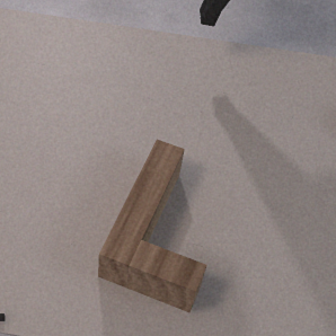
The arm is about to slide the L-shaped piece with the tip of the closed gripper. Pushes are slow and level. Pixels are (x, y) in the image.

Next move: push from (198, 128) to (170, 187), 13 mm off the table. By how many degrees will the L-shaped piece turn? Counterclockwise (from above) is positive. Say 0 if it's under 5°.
0
